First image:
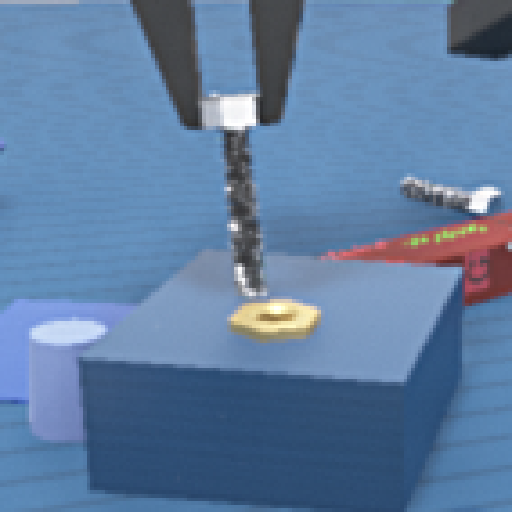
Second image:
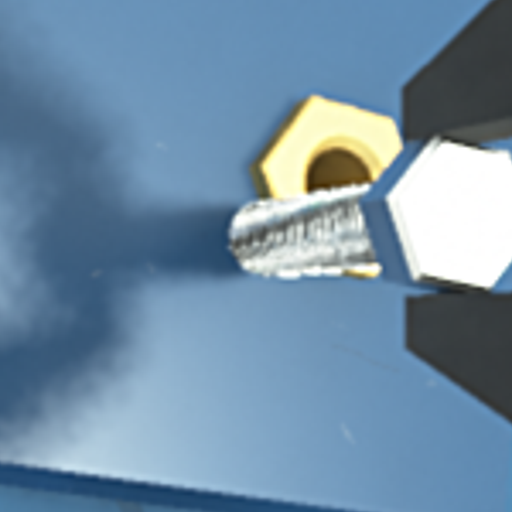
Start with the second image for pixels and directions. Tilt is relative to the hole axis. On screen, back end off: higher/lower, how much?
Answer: Lower, 3°
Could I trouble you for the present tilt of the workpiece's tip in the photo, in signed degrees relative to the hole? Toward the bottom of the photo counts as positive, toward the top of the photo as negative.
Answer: -3°
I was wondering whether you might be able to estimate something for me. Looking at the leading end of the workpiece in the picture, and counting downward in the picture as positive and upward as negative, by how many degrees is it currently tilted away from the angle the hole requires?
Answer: -3°
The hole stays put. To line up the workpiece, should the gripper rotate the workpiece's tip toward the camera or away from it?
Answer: Rotate the tip 10° toward the camera.
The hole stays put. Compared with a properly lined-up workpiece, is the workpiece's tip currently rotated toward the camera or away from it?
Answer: The tip is rotated 10° away from the camera.
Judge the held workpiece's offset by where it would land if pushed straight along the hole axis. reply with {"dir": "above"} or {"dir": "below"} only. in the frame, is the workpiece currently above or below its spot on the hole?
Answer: {"dir": "below"}
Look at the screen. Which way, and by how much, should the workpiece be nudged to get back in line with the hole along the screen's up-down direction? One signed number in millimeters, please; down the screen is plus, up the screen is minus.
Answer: -3.2 mm
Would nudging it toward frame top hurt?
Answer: No
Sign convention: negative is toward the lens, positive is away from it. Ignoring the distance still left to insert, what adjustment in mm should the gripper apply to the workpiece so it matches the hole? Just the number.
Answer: 12.8
